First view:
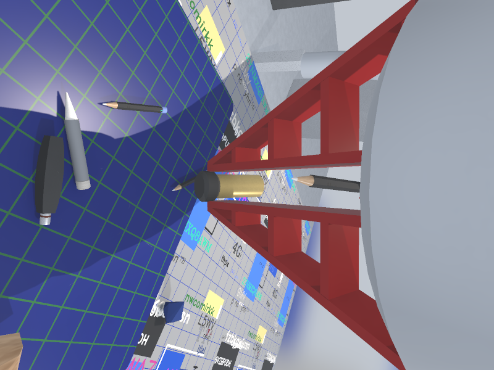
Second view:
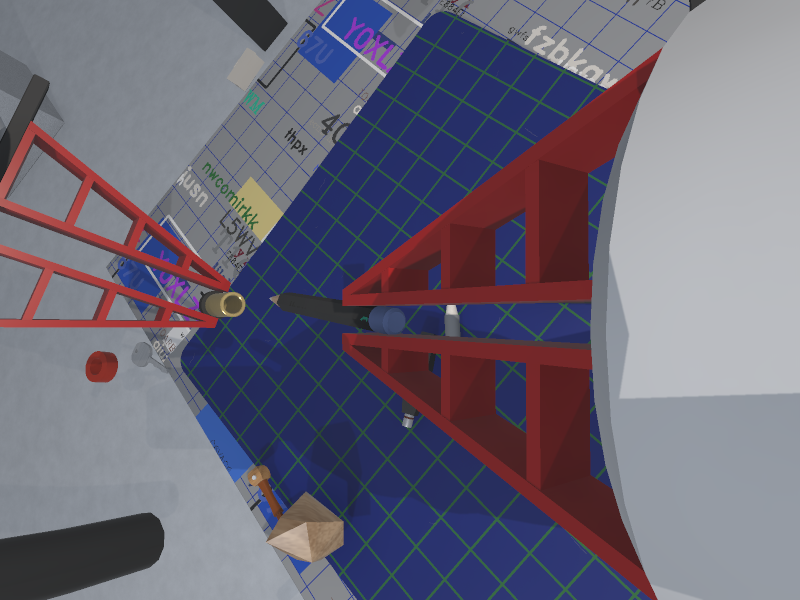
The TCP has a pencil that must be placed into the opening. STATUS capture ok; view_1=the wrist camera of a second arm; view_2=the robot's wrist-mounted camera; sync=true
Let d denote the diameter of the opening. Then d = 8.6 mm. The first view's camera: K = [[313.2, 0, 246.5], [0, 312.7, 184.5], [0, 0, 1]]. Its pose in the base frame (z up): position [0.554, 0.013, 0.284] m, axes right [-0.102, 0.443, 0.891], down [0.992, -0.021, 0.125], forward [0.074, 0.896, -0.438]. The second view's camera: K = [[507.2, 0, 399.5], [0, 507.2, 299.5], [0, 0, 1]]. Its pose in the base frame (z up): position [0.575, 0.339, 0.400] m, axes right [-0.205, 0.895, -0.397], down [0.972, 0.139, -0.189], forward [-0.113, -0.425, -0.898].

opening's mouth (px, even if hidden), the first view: x=258, y=185
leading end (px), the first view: x=291, y=178
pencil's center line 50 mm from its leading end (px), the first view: x=343, y=185
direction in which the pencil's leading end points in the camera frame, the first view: [-0.81, -0.08, -0.58]
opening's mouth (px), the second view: x=233, y=304
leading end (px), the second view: x=270, y=298
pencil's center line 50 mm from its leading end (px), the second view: x=323, y=308
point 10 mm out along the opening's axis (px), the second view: x=240, y=304
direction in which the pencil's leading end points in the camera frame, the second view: [-0.59, -0.07, 0.81]
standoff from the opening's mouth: 28.9 mm
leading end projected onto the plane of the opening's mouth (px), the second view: x=248, y=299
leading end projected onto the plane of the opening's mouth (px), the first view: x=251, y=177
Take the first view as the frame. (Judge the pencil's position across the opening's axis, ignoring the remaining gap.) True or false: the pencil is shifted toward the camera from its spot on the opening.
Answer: False
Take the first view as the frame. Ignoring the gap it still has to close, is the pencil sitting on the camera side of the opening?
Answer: No
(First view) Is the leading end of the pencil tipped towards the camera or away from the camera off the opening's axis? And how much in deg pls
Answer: towards, 2°
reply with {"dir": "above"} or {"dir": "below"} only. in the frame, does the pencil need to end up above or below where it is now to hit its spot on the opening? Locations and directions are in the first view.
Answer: {"dir": "below"}
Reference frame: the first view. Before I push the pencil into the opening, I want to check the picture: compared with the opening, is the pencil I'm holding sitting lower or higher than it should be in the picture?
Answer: higher
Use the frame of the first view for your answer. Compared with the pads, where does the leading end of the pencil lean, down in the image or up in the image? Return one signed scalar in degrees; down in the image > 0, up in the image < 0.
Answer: -5
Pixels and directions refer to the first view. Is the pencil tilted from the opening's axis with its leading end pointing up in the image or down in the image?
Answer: up
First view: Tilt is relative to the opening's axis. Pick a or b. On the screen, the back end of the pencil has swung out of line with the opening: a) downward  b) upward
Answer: a
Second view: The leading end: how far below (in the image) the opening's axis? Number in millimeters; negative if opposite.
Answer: -1.7
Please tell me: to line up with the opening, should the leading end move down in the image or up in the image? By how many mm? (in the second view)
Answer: down, 1.7 mm
